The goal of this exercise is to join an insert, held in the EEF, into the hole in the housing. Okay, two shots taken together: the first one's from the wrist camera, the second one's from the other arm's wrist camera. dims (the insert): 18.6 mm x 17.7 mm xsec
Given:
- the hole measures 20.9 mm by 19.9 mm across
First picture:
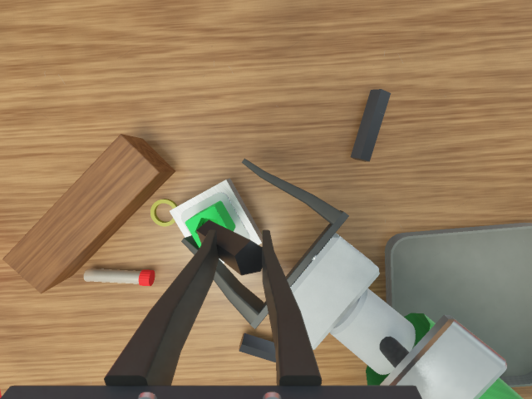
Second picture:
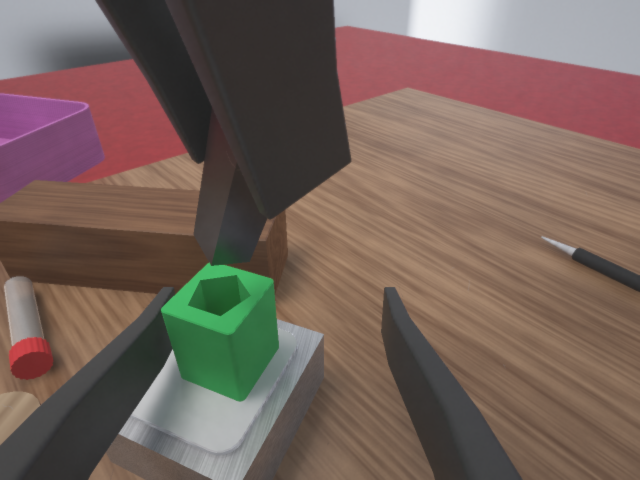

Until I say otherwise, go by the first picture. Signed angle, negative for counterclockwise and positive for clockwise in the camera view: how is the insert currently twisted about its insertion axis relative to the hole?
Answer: 29°
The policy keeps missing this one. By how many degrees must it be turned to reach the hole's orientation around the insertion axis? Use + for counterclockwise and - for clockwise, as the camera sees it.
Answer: 29°
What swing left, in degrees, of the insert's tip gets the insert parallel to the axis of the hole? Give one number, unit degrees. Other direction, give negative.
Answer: -30
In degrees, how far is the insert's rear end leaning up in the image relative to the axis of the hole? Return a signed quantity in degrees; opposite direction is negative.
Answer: +1
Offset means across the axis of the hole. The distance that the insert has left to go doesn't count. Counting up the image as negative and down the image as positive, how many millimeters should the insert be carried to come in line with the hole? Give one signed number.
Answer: +3.1 mm
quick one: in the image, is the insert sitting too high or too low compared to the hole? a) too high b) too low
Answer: a
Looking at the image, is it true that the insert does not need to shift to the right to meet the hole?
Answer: Yes
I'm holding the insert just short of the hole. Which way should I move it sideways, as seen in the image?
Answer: Left.
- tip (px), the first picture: [209, 233]
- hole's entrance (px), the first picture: [208, 229]
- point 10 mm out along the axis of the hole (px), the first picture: [205, 232]
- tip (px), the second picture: [226, 240]
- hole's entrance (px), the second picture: [219, 293]
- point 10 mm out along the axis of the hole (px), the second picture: [215, 271]
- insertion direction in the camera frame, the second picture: [0.00, 0.82, 0.57]
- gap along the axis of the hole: 24.2 mm
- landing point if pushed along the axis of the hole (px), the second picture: [235, 299]
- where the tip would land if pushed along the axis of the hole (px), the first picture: [215, 225]
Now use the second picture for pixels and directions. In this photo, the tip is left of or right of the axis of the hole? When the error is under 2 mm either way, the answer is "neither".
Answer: right
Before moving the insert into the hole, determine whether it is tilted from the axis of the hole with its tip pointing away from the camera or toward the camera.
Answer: away
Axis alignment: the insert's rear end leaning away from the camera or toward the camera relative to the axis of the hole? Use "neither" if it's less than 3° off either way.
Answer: toward
